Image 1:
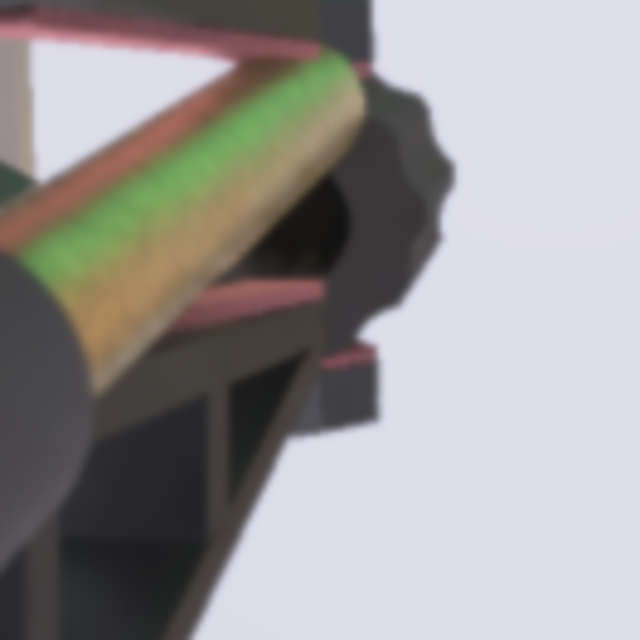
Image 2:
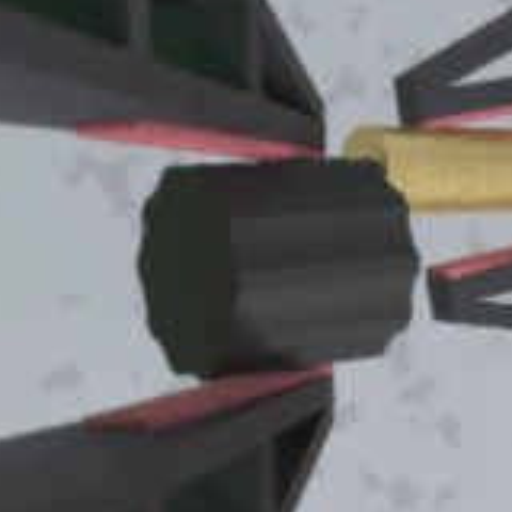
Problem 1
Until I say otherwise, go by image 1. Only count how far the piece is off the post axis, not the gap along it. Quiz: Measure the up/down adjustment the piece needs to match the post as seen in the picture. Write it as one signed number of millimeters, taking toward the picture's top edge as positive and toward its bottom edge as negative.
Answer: +7.7 mm
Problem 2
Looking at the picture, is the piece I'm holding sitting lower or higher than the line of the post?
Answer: lower
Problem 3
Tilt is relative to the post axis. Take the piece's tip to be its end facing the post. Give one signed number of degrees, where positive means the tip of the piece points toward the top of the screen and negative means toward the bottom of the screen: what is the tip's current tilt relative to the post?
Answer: 3
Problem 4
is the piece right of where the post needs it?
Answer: no
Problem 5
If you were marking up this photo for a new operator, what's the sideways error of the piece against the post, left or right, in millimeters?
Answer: Left, 1.3 mm
